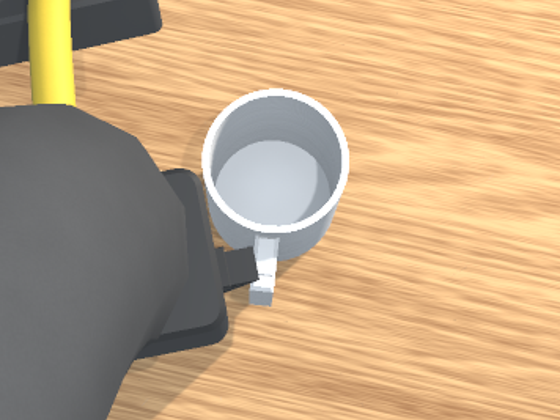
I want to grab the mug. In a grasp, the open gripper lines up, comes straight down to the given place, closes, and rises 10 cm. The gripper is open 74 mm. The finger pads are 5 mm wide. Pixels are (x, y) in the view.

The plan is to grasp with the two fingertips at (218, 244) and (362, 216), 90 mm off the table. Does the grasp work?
No.
